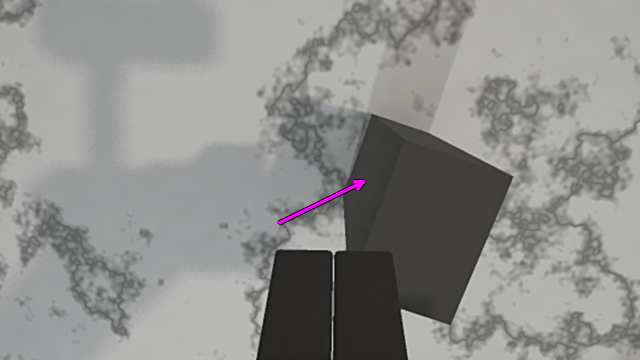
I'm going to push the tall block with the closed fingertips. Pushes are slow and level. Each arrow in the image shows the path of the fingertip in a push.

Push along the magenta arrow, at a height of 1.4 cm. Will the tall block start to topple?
No
